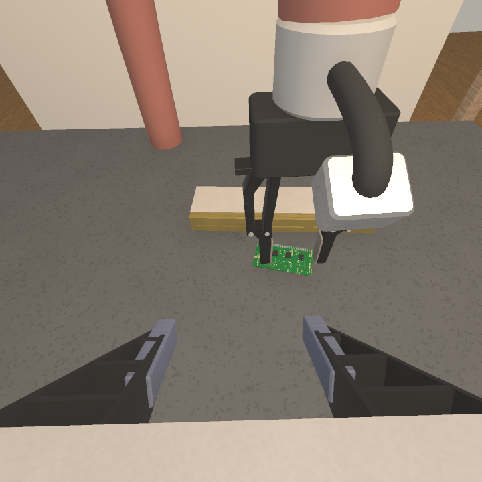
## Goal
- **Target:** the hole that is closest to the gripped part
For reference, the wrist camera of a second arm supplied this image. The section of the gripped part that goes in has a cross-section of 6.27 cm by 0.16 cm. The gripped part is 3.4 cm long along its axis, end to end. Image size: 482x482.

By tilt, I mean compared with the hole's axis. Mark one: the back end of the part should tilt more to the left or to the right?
right

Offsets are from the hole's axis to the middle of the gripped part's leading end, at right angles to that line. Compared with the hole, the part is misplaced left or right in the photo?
Right
